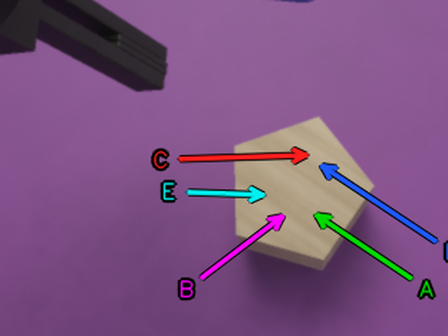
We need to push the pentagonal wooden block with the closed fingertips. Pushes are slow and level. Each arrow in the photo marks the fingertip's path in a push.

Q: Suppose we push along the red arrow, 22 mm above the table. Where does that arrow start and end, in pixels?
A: From (180, 159) to (305, 155)

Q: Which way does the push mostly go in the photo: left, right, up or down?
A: right

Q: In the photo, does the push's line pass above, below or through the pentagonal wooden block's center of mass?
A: Above it

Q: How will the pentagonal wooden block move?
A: It slides, and turns clockwise by about 40° (seen from above).
